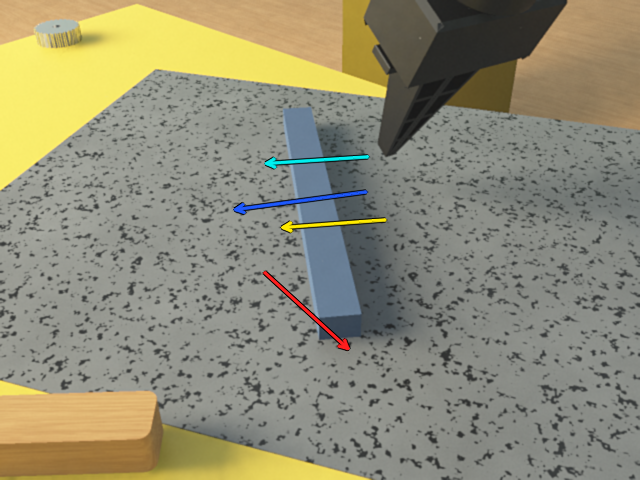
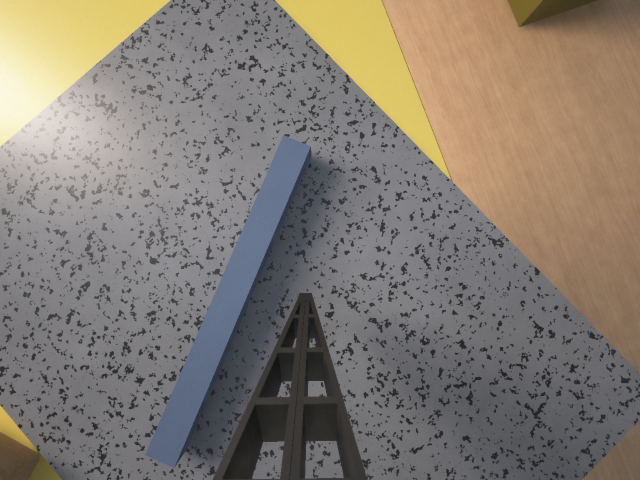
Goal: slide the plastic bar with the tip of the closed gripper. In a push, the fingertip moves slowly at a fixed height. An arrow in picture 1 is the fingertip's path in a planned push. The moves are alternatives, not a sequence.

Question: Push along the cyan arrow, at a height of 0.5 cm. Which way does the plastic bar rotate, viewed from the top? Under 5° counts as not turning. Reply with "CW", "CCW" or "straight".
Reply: CCW

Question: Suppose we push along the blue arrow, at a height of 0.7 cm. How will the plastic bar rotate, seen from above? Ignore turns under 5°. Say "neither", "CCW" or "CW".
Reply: CCW
